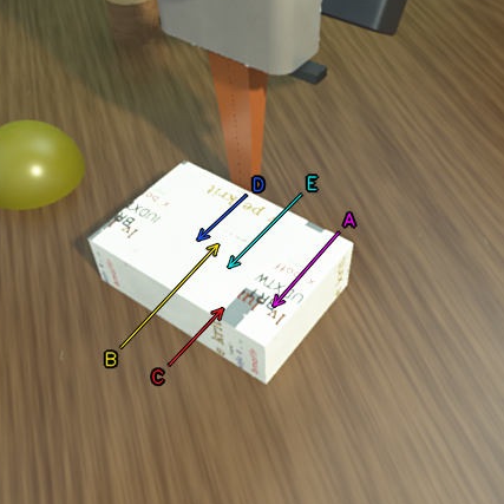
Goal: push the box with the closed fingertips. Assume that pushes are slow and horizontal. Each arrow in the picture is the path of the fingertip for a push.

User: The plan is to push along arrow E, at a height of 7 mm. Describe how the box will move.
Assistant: It slides along with almost no turn.
